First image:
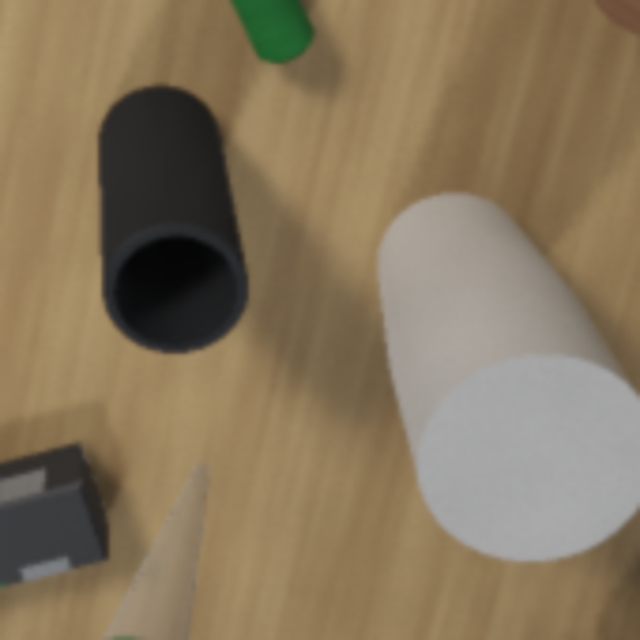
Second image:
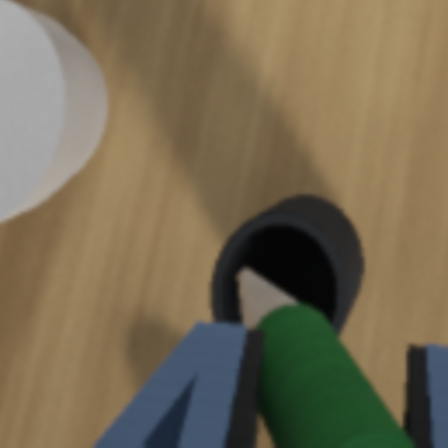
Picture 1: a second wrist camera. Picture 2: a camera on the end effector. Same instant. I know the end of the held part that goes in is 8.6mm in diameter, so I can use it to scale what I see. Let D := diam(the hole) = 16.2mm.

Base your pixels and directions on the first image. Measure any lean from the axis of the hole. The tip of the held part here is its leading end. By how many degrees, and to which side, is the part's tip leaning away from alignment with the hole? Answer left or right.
15 degrees, right
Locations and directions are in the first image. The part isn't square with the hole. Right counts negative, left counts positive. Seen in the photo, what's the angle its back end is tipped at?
15°
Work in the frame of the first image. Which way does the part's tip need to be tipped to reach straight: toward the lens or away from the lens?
Toward the lens, by 8°.
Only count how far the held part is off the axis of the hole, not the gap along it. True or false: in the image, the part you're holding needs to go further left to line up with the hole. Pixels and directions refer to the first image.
True
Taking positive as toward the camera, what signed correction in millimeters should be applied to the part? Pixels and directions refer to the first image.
+4.4 mm
